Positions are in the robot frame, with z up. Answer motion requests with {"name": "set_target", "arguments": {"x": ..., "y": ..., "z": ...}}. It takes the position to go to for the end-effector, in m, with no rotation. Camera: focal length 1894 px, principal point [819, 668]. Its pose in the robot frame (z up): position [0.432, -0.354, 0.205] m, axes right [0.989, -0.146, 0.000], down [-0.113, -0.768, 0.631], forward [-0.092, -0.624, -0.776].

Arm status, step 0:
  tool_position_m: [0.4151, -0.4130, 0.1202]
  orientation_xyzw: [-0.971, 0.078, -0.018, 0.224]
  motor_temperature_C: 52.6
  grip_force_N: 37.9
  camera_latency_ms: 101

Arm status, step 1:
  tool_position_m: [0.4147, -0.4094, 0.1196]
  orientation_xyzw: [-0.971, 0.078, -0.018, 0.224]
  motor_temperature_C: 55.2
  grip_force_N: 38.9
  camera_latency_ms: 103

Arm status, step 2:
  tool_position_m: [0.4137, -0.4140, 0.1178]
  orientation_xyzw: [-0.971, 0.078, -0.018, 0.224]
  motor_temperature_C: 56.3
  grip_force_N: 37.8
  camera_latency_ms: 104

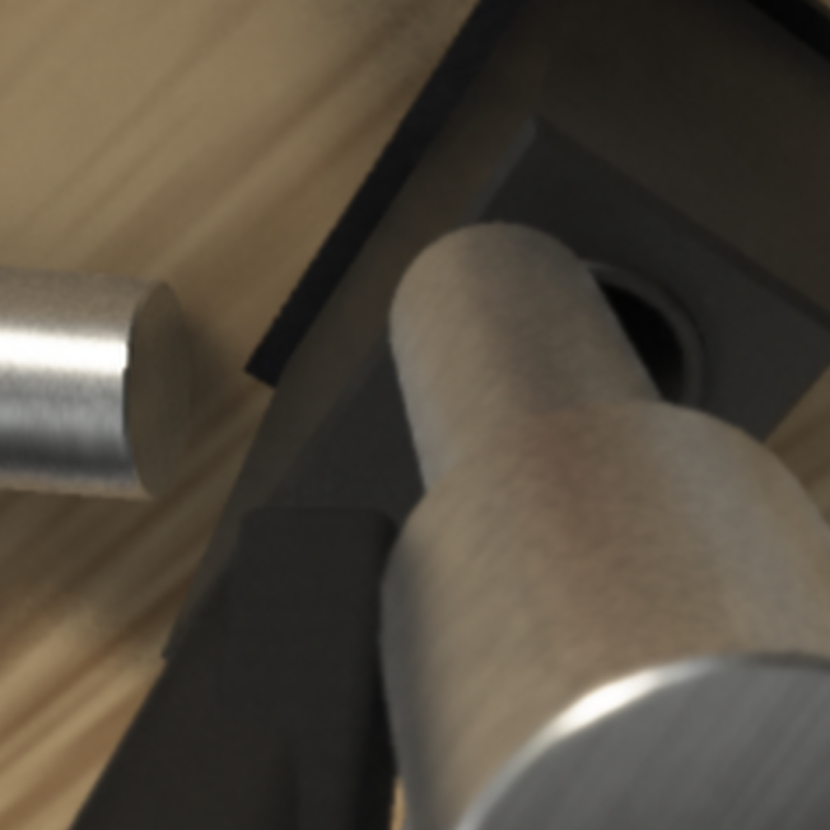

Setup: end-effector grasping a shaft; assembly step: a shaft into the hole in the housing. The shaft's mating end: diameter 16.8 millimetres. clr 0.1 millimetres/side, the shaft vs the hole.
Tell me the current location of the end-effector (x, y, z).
[0.4137, -0.4140, 0.1178]
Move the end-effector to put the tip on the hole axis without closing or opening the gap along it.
{"name": "set_target", "arguments": {"x": 0.4180, "y": -0.4239, "z": 0.1178}}
